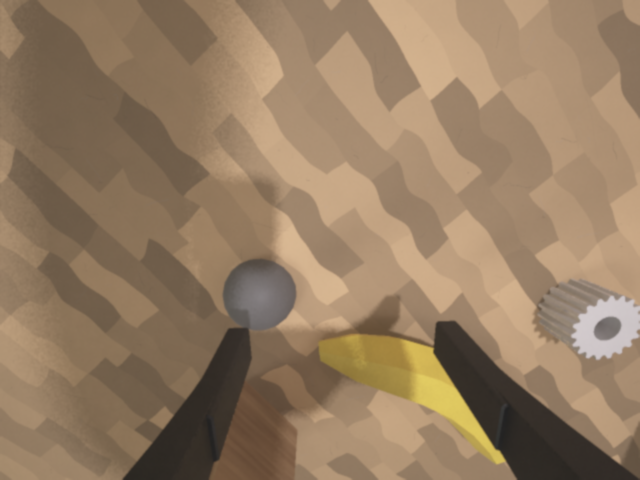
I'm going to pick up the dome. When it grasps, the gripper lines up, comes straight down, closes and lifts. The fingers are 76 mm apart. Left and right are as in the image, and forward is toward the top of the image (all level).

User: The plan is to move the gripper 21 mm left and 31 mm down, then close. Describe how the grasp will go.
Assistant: It slips out of the fingers as they lift.

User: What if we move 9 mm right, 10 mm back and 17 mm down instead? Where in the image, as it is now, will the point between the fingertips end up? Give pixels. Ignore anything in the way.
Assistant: [358, 337]

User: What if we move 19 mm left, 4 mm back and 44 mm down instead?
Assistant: [301, 301]

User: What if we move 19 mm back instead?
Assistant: [341, 379]

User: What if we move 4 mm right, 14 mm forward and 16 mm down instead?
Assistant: [348, 291]

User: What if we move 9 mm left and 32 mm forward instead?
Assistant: [321, 268]

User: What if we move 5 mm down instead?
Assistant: [341, 334]
